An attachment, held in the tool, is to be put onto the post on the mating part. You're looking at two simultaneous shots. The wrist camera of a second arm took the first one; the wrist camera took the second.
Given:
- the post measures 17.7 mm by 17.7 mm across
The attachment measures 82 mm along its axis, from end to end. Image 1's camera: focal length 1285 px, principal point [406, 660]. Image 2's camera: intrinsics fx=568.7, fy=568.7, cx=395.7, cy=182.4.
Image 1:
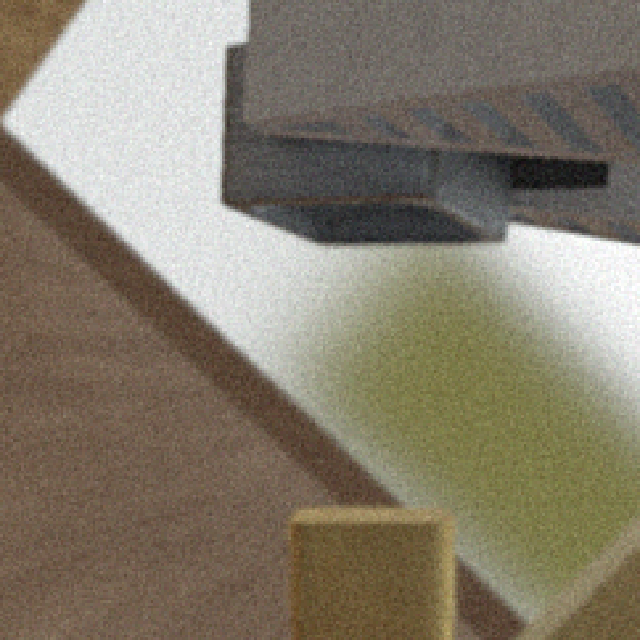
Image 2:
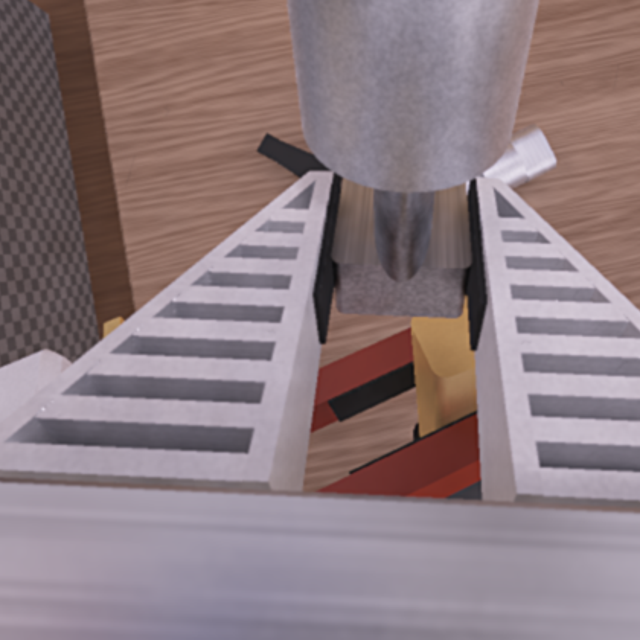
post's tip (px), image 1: [373, 514]
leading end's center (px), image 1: [369, 225]
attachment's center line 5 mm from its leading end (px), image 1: [372, 171]
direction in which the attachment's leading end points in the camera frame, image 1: [-0.06, 0.99, 0.14]
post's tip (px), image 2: [458, 333]
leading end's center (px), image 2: [401, 266]
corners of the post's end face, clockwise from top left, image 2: [406, 316], [475, 291], [512, 352], [437, 381]
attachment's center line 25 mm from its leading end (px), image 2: [405, 165]
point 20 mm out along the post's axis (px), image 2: [459, 277]
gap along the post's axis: 29 mm
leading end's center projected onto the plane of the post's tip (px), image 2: [408, 352]
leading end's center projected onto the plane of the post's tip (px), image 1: [370, 525]
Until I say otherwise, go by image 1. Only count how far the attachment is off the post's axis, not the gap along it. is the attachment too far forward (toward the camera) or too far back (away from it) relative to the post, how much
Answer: too far forward, 12 mm
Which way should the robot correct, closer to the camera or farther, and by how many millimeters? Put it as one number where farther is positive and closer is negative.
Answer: +12 mm
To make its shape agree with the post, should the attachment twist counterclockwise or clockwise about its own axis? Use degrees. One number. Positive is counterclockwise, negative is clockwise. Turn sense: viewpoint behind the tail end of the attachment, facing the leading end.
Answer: 23.0
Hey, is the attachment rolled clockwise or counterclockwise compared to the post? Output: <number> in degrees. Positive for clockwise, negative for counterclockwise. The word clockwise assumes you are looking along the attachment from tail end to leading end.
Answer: 23.0
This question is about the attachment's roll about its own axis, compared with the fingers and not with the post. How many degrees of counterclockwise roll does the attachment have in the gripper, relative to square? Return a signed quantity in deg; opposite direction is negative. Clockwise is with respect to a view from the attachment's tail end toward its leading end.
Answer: 0.0
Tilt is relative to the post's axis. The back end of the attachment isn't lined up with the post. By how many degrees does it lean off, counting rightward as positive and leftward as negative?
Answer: +3.4°
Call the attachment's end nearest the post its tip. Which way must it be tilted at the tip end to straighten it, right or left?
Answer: right
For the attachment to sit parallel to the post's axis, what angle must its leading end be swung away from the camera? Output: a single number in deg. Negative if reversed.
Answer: 3.6
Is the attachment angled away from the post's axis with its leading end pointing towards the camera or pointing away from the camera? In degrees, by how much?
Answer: 3.6 degrees towards
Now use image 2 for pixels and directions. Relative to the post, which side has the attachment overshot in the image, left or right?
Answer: Left
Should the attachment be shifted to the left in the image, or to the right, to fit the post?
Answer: It should be shifted to the right.
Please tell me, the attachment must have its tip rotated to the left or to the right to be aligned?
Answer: To the right.
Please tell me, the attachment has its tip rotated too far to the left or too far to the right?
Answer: Too far to the left.
